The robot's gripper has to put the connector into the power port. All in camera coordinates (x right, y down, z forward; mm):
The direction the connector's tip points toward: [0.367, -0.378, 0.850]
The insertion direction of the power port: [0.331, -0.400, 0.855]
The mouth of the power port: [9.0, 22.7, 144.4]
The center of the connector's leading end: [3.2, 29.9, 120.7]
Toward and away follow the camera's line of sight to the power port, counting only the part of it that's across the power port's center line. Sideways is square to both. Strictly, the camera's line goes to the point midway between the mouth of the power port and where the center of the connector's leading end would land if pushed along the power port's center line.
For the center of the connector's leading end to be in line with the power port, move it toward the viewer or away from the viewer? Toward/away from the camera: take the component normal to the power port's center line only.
Away
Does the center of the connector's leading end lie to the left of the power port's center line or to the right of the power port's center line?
Right
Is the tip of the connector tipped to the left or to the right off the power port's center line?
Right
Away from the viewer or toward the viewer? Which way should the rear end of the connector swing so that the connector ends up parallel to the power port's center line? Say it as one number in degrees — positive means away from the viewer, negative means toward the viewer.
0
